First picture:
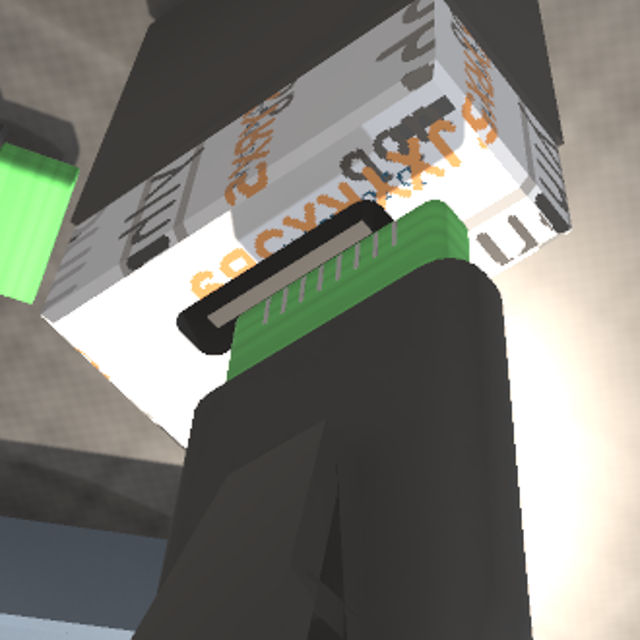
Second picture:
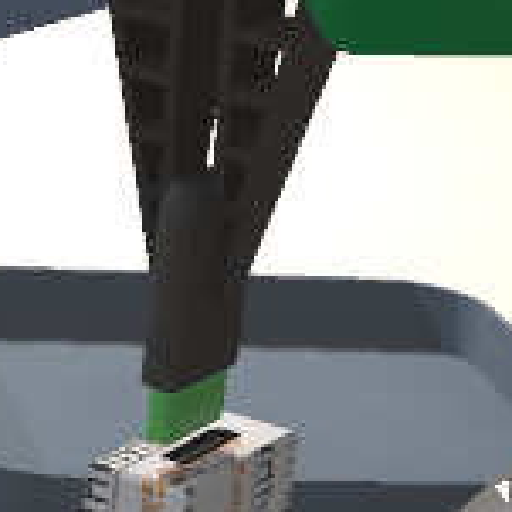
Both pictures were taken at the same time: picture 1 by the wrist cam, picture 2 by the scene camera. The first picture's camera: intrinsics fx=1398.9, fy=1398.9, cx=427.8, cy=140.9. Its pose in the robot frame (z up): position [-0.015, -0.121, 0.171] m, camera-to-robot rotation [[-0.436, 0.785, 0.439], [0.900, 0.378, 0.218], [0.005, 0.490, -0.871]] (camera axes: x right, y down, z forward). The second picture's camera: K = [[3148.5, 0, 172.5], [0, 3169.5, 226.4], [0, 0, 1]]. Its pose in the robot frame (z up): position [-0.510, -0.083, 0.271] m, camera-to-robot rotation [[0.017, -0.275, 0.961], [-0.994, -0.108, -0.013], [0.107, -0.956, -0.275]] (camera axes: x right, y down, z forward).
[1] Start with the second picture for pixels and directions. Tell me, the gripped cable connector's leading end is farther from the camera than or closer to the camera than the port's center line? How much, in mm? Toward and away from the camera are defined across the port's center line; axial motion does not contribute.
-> closer, 6.1 mm
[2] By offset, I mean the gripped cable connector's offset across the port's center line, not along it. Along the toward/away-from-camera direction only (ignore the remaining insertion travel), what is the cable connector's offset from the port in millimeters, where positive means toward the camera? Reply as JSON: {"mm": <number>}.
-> {"mm": 6.1}
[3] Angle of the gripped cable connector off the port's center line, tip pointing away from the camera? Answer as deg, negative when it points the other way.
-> -1
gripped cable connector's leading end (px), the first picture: (350, 278)
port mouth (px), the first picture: (287, 280)
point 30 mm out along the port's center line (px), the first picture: (253, 519)
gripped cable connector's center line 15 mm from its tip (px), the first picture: (342, 392)
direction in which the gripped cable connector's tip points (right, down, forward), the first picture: [-0.01, -0.50, 0.86]
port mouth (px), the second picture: (201, 445)
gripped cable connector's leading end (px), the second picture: (183, 428)
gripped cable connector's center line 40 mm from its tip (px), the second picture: (205, 224)
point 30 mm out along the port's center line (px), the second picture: (218, 295)
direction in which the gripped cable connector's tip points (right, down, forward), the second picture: [-0.10, 0.96, 0.26]
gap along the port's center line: 5.1 mm
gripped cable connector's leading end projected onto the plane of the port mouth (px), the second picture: (181, 454)
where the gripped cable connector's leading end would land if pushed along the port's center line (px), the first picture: (352, 246)
